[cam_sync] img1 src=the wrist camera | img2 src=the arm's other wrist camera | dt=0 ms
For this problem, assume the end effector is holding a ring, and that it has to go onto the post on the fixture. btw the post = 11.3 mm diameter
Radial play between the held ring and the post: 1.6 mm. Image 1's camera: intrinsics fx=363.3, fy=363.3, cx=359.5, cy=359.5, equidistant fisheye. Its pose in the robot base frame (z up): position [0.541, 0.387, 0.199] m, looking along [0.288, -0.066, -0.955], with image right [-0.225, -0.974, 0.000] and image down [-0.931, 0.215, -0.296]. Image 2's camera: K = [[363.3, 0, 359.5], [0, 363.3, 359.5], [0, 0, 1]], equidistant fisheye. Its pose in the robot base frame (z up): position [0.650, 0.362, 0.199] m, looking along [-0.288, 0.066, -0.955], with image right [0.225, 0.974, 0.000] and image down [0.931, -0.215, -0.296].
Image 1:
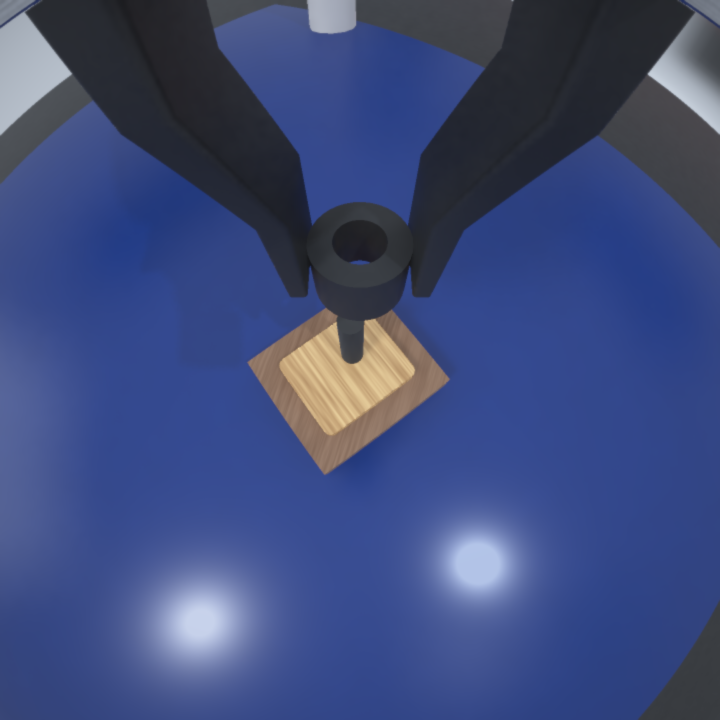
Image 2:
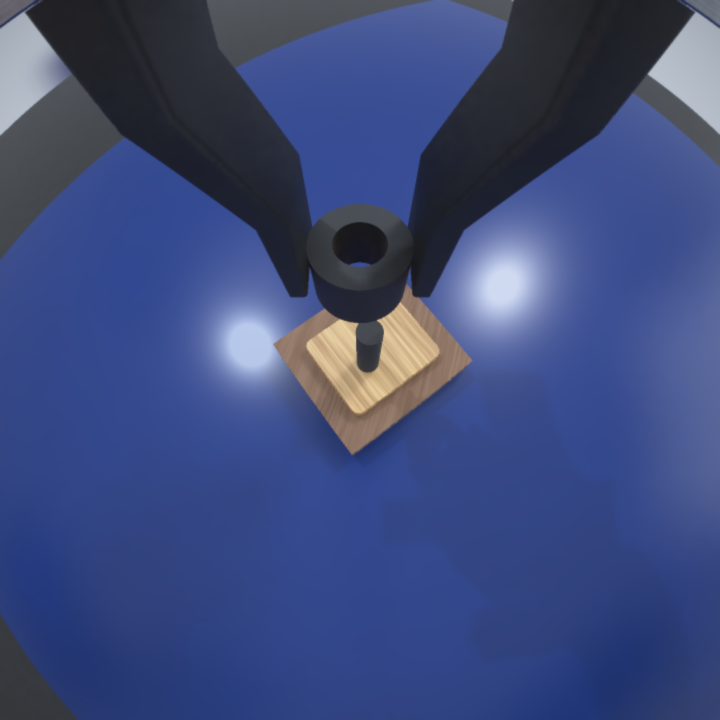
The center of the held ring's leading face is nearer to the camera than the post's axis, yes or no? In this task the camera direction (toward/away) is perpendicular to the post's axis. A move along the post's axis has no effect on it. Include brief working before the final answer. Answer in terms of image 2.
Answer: Image 2: lower end at x=360, y=282, post at x=369, y=331
Image 1: lower end at x=359, y=280, post at x=350, y=321
Let g be the gap along the axis, d the offset away from image 2's camera, and s the offset to the right in image 2
s ≈ -4.0 mm
In image 2 it looks 15.0 mm out along the axis: 0.37 g + 0.93 d + 0.03 s = 15.0
In image 1 it looks 12.5 mm out along the axis: 0.4 g - 0.91 d + 0.09 s = 12.5
Solving: g = 36.3 mm, d = 1.8 mm
=> No

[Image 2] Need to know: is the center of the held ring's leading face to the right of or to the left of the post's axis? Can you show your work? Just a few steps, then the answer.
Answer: Lower end at x=360, y=282, post at x=369, y=331
Gap along the axis ≈ 36.6 mm
Pushed straight on, it lands at x=360, y=327
Its miss has a component of 10.0 px to the left
Scale that way ≈ 2.51 px/mm
Offset = 10.0 / 2.51 = 4.0 mm
=> Left
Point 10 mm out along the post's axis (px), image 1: x=349, y=310
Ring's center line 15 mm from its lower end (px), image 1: x=359, y=253
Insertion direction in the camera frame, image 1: [0.00, 0.30, 0.96]
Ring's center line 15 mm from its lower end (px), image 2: x=360, y=255
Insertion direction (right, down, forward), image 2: [0.00, 0.30, 0.96]
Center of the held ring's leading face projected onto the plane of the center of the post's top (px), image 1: x=359, y=325

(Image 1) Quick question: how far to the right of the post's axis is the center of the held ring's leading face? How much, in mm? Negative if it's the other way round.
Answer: 3.8

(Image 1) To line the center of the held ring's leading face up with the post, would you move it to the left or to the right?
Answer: Left

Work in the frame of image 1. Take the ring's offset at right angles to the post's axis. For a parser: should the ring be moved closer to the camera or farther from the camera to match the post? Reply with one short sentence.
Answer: It should be moved farther from the camera.
